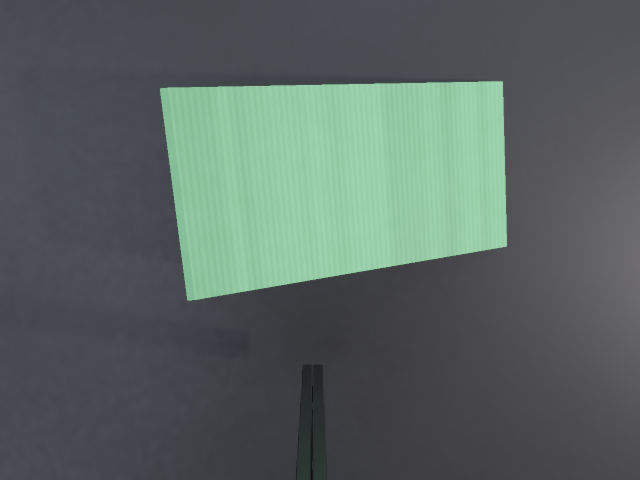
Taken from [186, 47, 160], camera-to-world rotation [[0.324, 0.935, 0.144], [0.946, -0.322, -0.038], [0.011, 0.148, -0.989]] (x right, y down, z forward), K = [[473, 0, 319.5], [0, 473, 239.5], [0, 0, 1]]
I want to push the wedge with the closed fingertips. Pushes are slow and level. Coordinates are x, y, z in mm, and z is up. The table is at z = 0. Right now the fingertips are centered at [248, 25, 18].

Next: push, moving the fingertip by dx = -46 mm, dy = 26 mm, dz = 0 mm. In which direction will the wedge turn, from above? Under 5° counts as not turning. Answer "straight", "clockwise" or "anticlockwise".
anticlockwise

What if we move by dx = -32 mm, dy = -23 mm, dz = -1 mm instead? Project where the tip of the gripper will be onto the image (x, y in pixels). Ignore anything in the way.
[210, 309]

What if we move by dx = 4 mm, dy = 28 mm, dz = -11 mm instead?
[395, 347]

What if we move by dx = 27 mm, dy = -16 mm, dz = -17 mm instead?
[295, 437]
